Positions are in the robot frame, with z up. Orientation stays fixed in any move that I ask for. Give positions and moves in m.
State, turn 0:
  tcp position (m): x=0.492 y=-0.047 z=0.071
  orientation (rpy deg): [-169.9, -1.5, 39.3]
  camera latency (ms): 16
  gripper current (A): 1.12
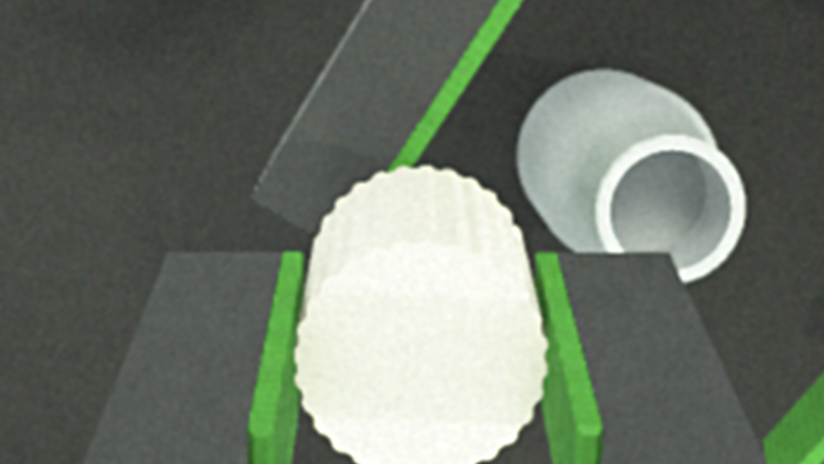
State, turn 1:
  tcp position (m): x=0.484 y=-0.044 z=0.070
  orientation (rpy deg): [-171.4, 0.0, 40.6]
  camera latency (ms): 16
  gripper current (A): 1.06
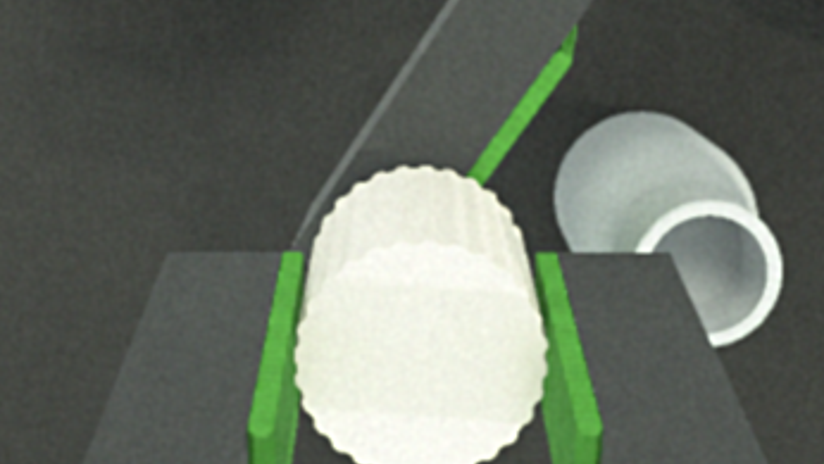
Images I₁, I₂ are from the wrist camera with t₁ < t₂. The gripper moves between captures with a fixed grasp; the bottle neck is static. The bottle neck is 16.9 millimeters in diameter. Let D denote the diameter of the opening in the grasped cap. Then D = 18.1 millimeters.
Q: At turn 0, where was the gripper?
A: x=0.492 y=-0.047 z=0.071
